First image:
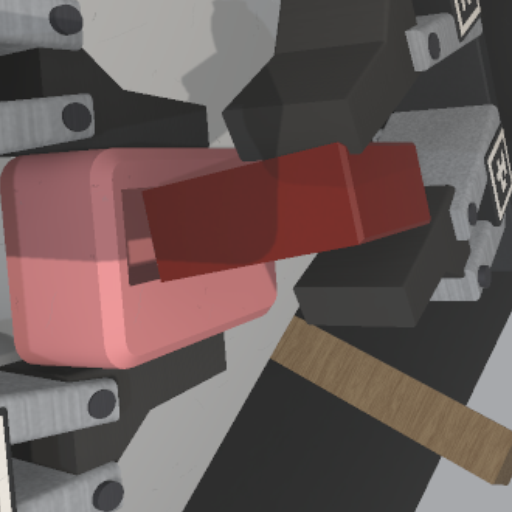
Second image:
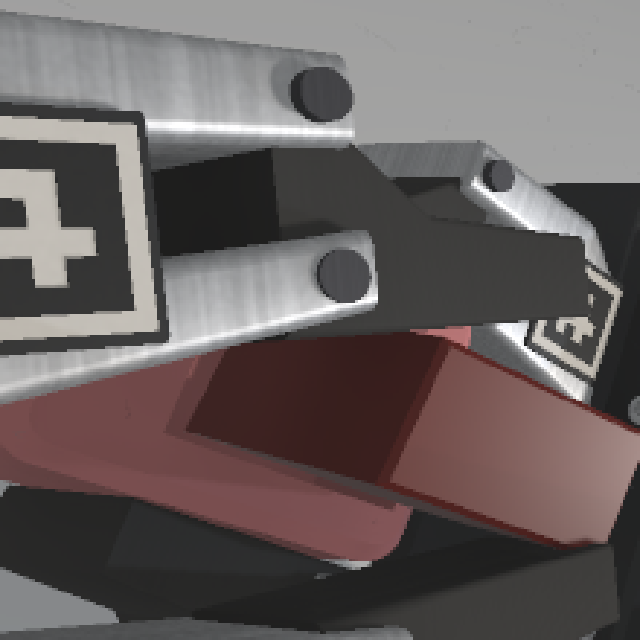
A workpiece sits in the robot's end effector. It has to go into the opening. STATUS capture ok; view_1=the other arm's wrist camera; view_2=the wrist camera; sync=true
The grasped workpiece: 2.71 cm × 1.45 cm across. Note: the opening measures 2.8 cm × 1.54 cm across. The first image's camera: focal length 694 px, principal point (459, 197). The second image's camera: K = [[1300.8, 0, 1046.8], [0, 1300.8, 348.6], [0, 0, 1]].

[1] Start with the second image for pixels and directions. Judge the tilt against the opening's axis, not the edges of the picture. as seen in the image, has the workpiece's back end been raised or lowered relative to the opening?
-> it's been lowered.

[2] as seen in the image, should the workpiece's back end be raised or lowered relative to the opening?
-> it should be raised.

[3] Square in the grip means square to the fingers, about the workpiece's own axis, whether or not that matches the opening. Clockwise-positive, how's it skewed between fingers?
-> +28°

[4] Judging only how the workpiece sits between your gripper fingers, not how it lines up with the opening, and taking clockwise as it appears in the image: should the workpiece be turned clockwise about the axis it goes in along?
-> No

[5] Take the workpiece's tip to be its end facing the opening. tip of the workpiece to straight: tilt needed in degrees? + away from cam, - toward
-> -3°

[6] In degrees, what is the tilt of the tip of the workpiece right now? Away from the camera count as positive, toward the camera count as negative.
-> +3°
